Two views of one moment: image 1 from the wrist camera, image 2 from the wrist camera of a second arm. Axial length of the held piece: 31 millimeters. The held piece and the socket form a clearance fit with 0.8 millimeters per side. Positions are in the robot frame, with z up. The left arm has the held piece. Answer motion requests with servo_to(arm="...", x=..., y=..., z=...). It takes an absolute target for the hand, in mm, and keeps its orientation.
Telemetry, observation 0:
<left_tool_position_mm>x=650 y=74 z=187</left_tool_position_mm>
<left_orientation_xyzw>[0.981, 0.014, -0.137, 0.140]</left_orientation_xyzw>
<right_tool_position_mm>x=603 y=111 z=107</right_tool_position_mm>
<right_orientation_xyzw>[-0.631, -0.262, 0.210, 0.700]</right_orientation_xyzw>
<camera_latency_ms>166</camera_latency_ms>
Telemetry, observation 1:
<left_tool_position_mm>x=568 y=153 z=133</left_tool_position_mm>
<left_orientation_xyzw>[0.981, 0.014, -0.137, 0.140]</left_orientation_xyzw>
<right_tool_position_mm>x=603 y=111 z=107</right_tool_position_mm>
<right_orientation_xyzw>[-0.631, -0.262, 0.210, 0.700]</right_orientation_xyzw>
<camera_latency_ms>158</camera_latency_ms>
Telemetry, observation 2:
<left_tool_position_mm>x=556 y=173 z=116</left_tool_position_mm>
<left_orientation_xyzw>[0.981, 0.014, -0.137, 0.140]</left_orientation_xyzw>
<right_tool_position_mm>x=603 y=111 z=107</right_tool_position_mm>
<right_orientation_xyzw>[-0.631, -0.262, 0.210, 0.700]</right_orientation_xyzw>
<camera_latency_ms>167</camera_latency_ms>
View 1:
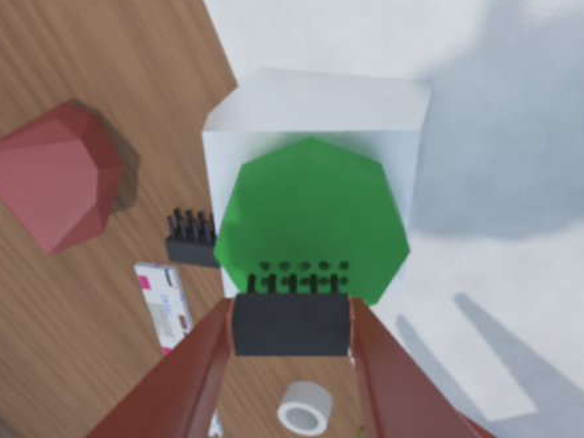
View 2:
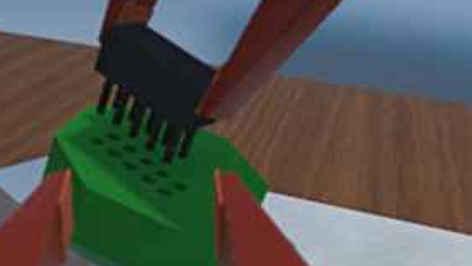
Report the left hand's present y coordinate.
173
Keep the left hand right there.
servo_to(arm="left", x=556, y=173, z=116)
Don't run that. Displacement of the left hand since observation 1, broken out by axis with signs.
x=-12 y=20 z=-17
